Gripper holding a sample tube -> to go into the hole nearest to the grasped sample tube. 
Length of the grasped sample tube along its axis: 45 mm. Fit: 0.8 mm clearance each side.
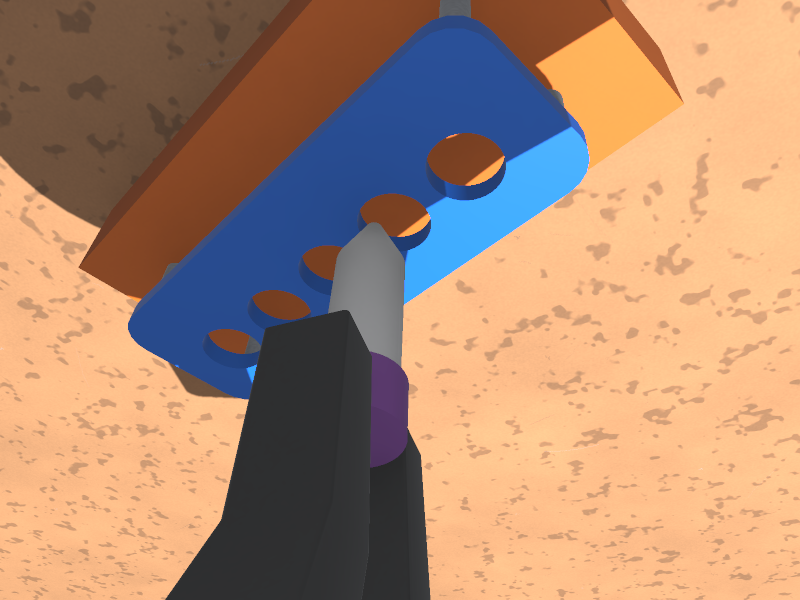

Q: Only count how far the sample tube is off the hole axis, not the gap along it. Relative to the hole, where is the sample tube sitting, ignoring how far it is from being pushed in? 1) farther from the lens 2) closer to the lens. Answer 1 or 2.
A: 1
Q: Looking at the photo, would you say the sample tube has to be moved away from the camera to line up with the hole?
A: No
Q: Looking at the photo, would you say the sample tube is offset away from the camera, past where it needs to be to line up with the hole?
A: Yes
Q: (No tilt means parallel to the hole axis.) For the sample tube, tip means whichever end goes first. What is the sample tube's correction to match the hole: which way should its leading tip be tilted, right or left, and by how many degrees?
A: Right, 1.6 degrees
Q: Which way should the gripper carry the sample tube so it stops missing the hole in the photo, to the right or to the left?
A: It should carry it to the right.
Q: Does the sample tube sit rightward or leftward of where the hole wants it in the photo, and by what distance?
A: Leftward, 3.3 mm
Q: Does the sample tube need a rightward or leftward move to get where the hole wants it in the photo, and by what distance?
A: Rightward, 3.3 mm
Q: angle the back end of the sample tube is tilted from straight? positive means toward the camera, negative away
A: +3.4°
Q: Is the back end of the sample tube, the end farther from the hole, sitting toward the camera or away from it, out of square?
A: Toward the camera
